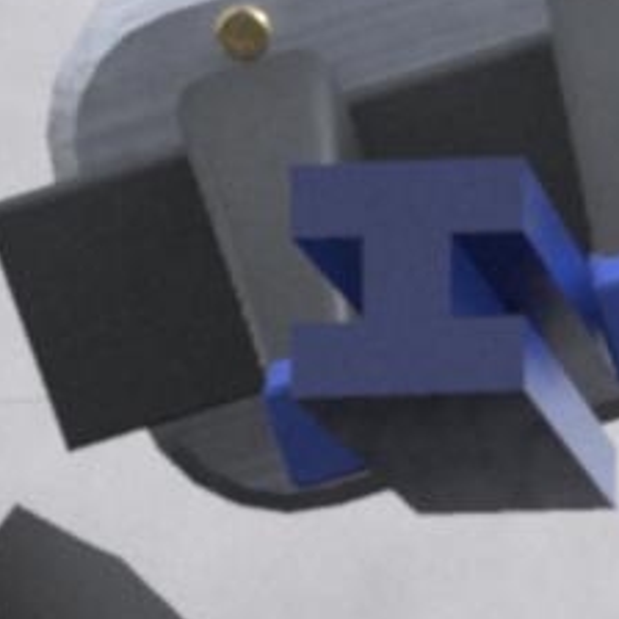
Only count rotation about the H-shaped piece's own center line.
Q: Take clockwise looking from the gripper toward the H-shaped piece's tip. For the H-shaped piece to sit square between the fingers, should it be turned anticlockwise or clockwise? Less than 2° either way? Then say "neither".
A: clockwise
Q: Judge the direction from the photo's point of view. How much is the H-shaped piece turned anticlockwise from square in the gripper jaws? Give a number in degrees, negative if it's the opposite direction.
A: -16
